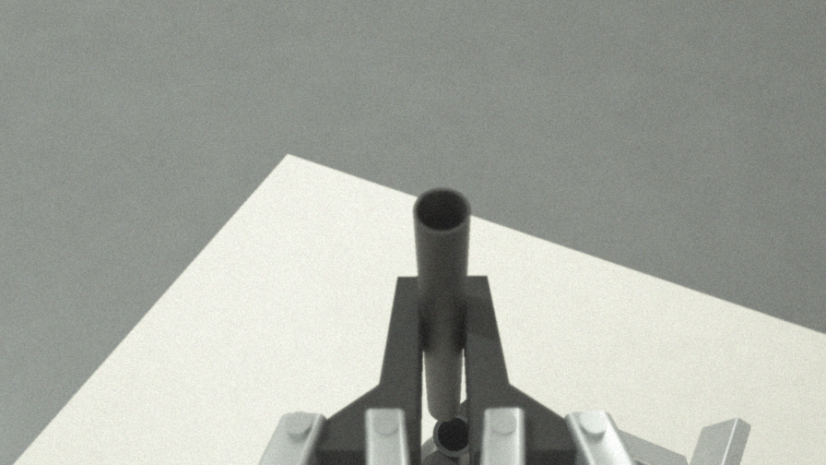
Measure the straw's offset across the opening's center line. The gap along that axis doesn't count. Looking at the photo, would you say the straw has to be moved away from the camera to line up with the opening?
No
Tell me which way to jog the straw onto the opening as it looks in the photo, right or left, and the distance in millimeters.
Right, 3.3 millimeters
